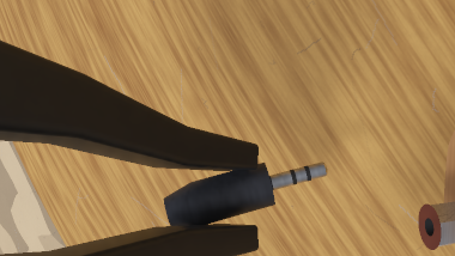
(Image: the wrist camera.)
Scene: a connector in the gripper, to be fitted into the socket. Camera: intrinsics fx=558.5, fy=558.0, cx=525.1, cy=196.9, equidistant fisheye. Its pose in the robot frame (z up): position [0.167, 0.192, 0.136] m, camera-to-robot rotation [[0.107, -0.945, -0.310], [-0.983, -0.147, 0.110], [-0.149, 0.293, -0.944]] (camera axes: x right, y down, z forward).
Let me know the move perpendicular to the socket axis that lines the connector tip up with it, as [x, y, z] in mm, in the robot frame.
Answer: [-5.8, -21.2, 19.6]
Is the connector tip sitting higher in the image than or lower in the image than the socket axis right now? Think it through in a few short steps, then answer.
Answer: Tip at (326, 168), socket at (429, 227)
Gap along the axis ≈ 12.4 mm
Pushed straight in, it lands at (373, 163)
Its miss has a component of 69.4 px up in the image
Scale that way ≈ 4.46 px/mm
Offset = 69.4 / 4.46 = 15.6 mm
So: higher
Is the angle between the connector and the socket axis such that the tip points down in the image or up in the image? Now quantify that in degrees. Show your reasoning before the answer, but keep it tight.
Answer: Tip at (326, 168)
30 mm back along its center line: (203, 201)
If it were straight, that would be at (200, 182)
The difference has a component of 19.3 px down in the image
At about 4.56 px/mm, that's 19.3 / 4.56 = 4.2 mm
Its tail end leans asin(4.2 / 30) = 8° that way, so its tip points up in the image
So: 8 degrees up
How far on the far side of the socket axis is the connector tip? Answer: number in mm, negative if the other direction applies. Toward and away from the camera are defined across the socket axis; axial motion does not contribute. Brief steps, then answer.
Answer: Tip at (326, 168), socket at (429, 227)
Gap along the axis ≈ 12.4 mm
Pushed straight in, it lands at (373, 163)
Its miss has a component of 47.5 px away from the camera
Scale that way ≈ 1.9 px/mm
Offset = 47.5 / 1.9 = 25.0 mm
So: 25.0
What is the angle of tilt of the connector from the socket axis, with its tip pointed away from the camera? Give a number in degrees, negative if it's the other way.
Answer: -8
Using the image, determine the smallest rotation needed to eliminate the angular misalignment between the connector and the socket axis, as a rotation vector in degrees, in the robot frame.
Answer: [4, 8, -7]
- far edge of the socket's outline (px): (425, 227)
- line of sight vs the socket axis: 62 degrees
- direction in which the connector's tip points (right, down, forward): [0.83, -0.26, 0.50]
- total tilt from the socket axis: 11 degrees
